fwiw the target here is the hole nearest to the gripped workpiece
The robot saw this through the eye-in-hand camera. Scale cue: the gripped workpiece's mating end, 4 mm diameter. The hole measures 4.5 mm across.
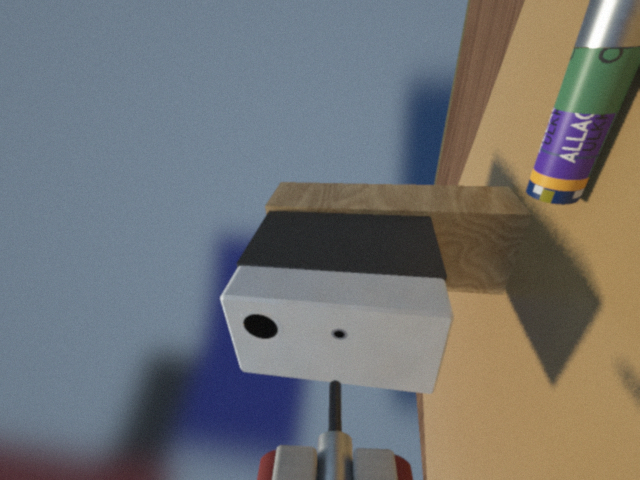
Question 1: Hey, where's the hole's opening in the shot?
(339, 334)
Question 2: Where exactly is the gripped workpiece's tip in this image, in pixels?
(335, 382)
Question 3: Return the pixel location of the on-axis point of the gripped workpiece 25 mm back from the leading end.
(334, 467)
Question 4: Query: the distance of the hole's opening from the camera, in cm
13.2 cm
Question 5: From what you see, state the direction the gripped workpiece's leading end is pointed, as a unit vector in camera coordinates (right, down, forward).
[0.05, -0.53, 0.85]
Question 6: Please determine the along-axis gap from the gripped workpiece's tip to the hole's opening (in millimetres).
22.5 mm
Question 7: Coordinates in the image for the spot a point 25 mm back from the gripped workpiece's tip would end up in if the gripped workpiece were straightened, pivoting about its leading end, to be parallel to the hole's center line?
(324, 467)
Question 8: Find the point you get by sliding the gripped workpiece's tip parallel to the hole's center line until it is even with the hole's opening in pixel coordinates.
(342, 330)
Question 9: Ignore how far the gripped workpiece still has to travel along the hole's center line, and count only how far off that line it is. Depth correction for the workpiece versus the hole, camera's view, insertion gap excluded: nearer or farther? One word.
farther
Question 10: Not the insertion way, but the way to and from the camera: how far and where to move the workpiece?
2.5 mm farther from the camera
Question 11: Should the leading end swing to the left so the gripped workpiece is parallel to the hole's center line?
No
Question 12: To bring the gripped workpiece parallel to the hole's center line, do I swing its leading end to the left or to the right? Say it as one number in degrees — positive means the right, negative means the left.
6
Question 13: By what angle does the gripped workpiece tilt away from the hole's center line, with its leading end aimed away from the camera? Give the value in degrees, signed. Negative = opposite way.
2
